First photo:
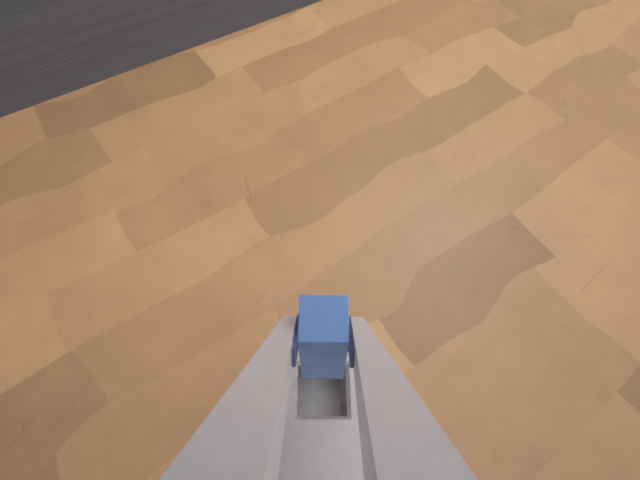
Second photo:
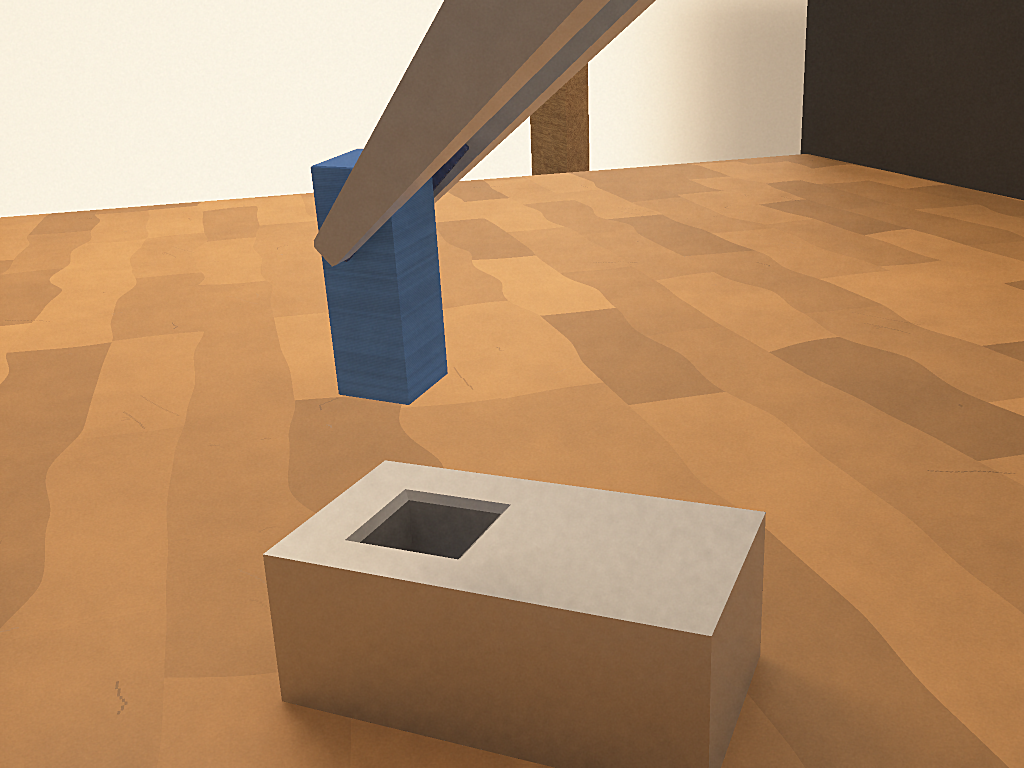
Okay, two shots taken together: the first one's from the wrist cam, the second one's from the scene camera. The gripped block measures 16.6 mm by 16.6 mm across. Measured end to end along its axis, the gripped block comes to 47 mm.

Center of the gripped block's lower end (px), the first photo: [322, 358]
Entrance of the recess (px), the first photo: [322, 389]
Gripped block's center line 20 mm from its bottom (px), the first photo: [323, 343]
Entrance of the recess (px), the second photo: [430, 521]
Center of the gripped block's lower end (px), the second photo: [394, 384]
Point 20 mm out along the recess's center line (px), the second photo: [424, 436]
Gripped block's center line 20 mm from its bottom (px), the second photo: [385, 294]
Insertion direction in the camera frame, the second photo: [0.04, 0.95, 0.32]
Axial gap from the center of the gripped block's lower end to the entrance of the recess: 32.0 mm
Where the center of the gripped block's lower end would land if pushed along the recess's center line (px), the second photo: [405, 522]
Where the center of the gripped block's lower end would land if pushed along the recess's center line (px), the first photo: [317, 378]

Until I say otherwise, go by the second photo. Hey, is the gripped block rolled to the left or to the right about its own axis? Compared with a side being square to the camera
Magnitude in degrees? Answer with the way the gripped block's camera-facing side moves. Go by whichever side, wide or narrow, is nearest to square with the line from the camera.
32° left

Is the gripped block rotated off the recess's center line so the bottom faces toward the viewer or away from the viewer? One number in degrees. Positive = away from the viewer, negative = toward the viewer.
4

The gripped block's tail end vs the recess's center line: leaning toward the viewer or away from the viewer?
Toward

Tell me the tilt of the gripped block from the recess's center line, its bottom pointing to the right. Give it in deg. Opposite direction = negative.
1

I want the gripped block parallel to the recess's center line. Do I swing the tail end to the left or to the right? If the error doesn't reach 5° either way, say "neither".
neither

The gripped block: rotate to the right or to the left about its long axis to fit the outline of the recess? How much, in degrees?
2° right

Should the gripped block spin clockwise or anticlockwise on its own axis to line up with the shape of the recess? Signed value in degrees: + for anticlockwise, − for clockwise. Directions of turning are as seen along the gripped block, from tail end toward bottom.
2

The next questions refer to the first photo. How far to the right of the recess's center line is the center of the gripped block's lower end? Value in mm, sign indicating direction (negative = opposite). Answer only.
-2.2

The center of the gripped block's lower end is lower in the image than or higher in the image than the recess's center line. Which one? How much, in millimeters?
5.0 mm higher
